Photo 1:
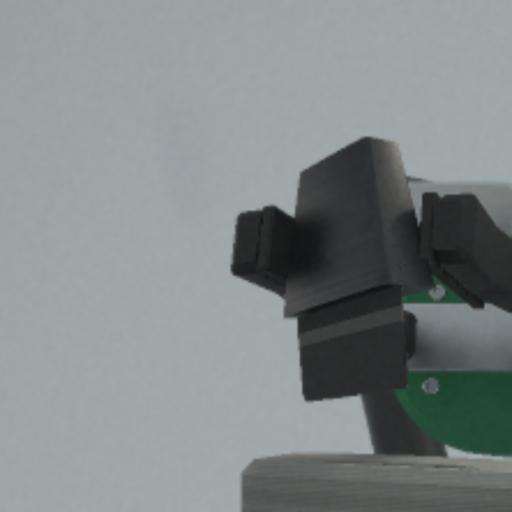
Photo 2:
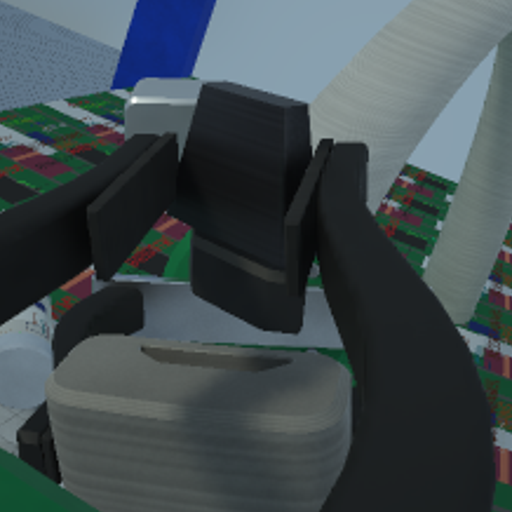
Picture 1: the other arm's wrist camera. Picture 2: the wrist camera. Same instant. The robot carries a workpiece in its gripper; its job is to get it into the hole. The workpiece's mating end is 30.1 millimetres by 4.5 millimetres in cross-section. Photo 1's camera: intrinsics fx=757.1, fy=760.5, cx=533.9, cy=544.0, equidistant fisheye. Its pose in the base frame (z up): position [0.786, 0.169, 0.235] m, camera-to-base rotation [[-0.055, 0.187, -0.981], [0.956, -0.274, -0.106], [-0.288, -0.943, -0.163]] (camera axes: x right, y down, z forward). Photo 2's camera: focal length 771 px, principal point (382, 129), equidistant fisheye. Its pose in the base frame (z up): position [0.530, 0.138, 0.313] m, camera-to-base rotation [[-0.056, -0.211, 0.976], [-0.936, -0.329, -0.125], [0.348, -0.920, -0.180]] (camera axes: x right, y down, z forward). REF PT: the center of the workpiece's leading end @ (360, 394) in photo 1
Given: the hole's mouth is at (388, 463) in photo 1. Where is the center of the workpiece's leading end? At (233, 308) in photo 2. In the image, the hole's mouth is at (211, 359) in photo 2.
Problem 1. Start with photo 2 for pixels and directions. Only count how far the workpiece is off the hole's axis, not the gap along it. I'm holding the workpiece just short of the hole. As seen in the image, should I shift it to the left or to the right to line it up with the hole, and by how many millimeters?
To the left, 5.0 mm
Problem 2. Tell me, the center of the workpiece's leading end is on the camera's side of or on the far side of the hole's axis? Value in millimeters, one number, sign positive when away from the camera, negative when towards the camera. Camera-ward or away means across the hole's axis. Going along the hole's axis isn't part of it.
-1.3
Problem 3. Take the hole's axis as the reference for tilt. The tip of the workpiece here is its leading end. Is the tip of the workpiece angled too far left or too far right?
Too far left
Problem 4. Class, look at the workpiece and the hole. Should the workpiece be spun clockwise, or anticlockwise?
anticlockwise
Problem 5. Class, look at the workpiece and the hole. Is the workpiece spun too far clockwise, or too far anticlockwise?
clockwise
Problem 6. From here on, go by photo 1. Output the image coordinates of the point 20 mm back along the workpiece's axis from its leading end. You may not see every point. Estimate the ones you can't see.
(352, 277)
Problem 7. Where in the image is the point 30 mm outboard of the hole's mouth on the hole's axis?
(393, 283)
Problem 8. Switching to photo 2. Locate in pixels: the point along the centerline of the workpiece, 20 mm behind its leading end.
(242, 210)
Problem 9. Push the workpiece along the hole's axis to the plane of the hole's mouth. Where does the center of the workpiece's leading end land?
(236, 361)
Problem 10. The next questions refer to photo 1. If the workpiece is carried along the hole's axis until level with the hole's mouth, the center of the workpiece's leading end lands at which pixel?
(359, 462)
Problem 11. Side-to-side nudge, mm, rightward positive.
4.9 mm
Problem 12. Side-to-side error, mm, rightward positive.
-4.9 mm
